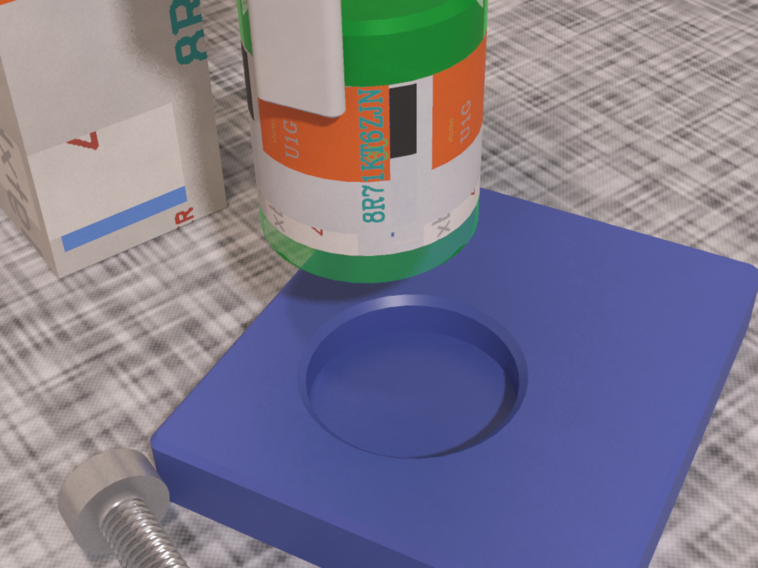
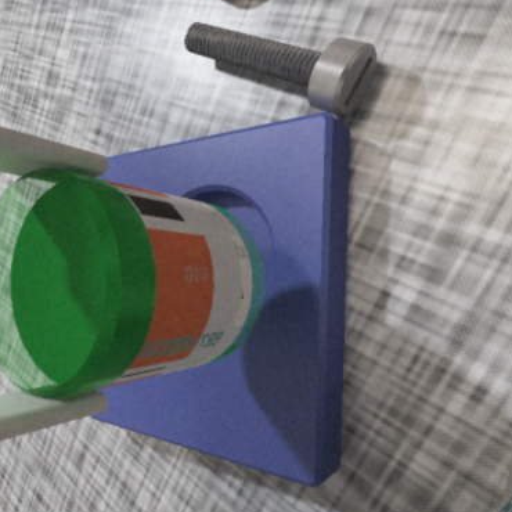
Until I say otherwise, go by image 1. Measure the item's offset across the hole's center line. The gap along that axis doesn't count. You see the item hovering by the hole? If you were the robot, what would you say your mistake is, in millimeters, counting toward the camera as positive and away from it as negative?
-16.4 mm
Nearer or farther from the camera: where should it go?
nearer
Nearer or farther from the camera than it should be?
farther
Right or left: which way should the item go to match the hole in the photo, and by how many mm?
Right, 9.5 mm
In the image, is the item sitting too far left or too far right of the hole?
Left
